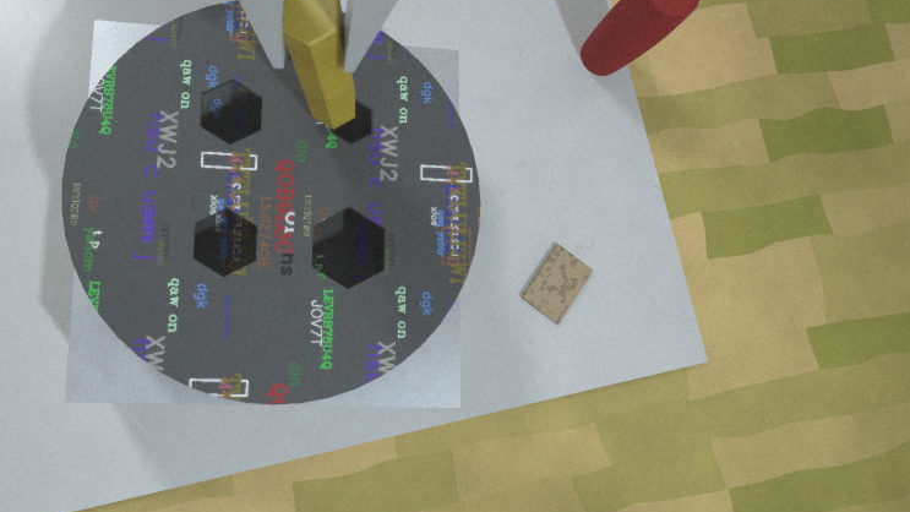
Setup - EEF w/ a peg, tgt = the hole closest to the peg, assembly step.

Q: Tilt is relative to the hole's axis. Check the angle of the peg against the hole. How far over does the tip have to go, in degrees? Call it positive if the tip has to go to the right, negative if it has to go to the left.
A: -11°
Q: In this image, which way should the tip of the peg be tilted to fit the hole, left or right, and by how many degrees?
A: Left, 11 degrees
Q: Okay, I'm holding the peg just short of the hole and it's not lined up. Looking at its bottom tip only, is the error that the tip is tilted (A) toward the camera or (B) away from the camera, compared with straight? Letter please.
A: B
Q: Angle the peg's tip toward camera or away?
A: toward
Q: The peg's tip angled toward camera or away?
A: away
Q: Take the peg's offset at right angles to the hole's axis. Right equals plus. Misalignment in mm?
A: -6 mm
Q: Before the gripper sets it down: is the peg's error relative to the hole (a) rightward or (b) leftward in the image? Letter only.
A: b
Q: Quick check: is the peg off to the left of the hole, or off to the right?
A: It's off to the left.
